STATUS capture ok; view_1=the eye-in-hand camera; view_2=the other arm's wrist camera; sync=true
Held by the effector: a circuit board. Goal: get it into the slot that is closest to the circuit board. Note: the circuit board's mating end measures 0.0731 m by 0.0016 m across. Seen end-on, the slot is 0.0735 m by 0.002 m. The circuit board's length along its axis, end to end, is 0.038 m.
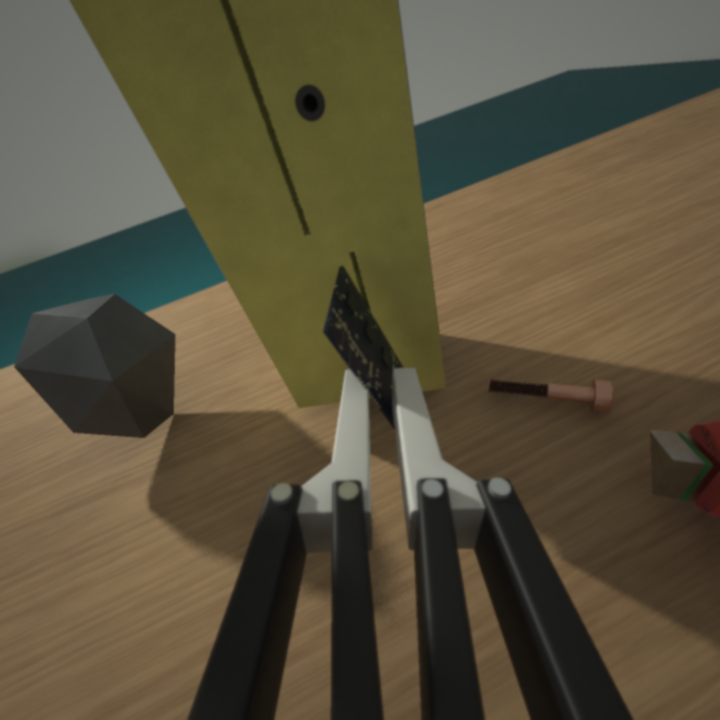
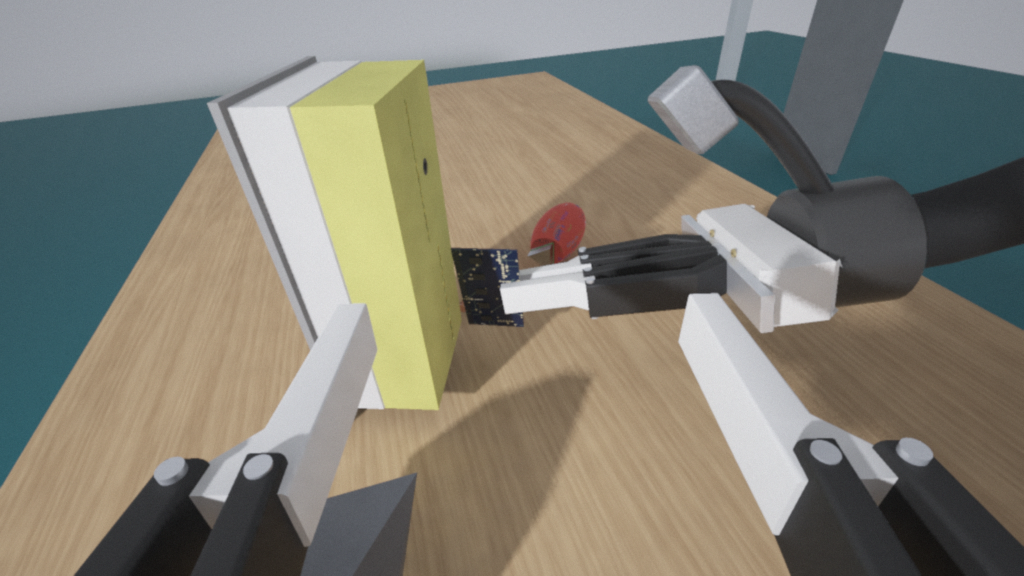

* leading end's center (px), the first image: (384, 337)
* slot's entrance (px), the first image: (373, 328)
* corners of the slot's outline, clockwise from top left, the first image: (350, 255), (355, 254), (390, 383), (386, 383)
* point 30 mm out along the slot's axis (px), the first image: (372, 377)
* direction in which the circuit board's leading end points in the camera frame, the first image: [0.07, -0.68, 0.73]
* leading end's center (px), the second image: (460, 289)
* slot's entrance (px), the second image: (446, 295)
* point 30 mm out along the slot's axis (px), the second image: (494, 295)
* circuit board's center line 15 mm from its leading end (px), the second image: (484, 290)
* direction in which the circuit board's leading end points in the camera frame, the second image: [-0.99, -0.04, 0.13]
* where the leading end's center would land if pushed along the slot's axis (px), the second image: (447, 289)
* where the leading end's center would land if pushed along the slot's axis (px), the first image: (383, 325)

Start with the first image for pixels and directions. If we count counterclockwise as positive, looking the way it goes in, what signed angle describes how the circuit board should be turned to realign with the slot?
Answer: -14°

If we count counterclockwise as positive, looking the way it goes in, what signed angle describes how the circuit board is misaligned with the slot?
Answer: 14°

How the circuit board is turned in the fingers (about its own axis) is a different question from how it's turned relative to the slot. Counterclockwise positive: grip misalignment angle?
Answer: +25°

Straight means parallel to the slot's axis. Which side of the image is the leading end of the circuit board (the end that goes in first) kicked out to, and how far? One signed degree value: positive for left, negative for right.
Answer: -2°

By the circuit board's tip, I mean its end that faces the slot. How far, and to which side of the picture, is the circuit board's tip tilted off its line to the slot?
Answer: 2° to the right

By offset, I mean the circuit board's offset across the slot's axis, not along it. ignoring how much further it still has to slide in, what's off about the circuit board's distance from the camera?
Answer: it's too close

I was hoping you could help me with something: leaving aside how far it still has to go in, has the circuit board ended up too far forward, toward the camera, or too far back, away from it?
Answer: forward
